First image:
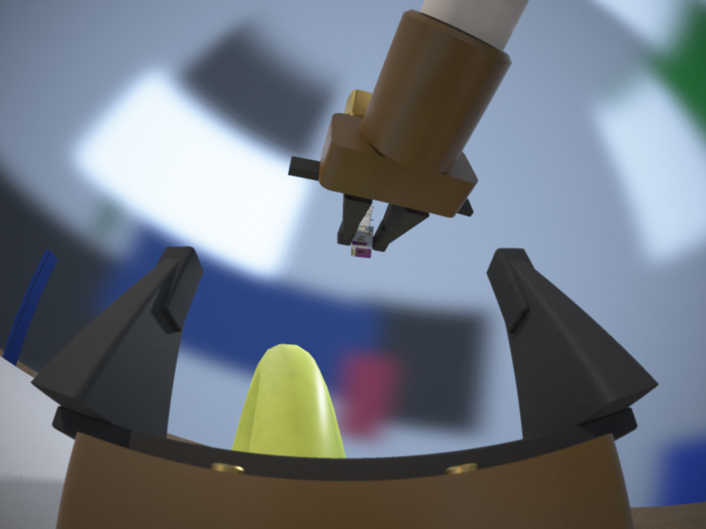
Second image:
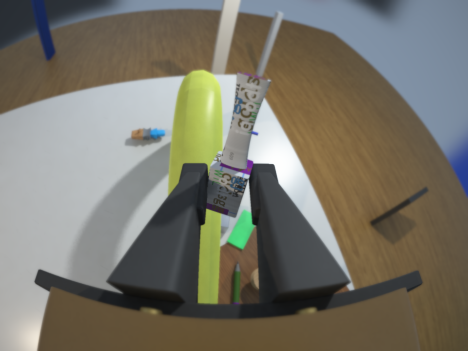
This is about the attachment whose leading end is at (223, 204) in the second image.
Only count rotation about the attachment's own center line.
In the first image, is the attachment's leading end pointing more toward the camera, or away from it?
toward
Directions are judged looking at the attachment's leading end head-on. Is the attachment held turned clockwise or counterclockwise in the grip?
counterclockwise
